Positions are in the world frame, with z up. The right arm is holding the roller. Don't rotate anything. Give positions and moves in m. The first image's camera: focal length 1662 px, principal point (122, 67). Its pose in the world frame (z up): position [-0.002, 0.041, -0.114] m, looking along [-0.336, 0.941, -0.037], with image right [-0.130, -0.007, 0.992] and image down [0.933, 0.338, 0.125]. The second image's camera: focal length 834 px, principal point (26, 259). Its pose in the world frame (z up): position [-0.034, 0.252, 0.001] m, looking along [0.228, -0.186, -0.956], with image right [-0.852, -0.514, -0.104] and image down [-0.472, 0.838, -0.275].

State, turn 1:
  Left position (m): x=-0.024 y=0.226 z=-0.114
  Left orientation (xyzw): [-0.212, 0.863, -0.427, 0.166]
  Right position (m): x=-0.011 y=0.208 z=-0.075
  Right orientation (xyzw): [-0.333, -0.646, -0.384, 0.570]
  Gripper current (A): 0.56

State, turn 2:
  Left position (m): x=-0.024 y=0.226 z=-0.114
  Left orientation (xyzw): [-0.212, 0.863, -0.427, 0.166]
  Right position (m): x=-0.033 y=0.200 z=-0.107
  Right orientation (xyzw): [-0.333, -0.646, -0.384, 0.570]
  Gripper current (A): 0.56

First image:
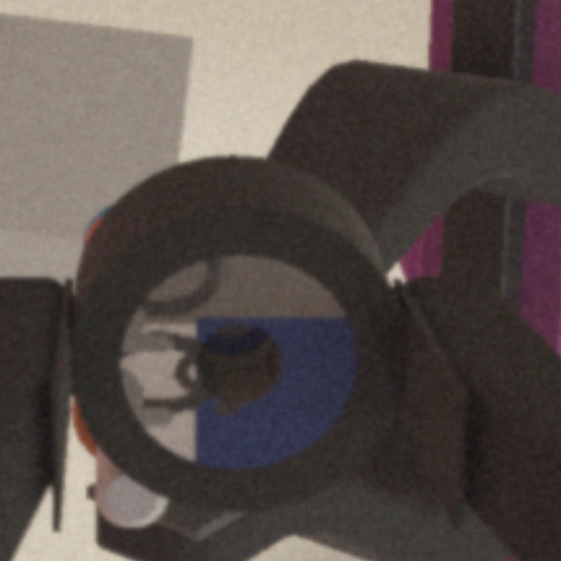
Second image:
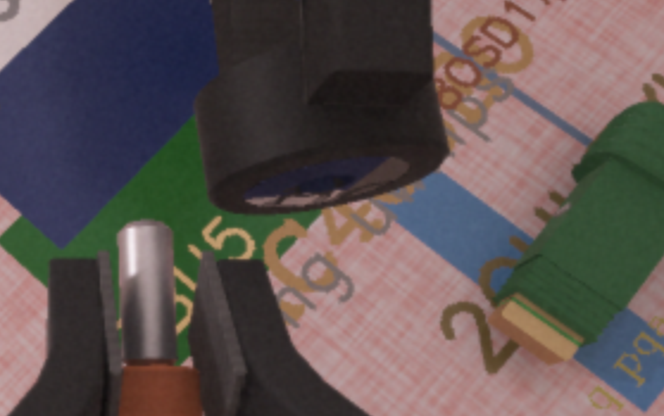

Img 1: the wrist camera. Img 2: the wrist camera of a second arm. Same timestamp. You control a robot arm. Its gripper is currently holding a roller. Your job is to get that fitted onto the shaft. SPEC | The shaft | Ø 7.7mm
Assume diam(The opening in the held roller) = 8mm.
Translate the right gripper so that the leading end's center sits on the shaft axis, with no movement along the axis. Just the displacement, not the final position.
x=0.021 y=0.012 z=-0.007
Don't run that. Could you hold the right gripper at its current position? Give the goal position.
x=-0.033 y=0.200 z=-0.107
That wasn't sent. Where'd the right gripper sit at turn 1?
x=-0.011 y=0.208 z=-0.075
